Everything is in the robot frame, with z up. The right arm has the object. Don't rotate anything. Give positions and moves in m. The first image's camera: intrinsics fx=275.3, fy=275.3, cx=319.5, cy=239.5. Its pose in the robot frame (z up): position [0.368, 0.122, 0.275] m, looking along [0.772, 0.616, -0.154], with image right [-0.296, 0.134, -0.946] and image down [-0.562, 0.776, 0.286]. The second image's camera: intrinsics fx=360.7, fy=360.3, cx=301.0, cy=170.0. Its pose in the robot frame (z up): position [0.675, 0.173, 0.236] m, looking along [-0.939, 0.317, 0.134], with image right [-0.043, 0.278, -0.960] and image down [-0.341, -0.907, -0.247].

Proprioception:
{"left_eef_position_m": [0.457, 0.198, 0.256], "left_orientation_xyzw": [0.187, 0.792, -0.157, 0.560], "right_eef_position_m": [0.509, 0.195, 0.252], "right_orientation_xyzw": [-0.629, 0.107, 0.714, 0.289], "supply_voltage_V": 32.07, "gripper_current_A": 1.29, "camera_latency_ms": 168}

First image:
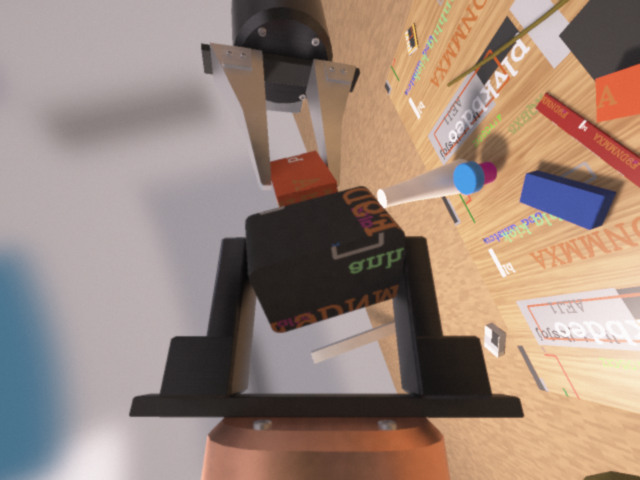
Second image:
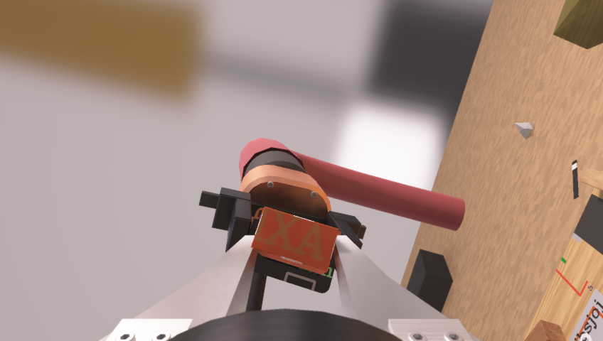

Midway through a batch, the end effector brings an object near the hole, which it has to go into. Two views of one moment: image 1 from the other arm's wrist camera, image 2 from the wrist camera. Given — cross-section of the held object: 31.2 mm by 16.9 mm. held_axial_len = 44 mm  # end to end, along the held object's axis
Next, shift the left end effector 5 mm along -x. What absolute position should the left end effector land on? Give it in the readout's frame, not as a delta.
[0.452, 0.198, 0.256]

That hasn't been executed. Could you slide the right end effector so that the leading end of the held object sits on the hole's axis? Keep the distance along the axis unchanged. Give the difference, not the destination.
[0.000, 0.001, 0.001]
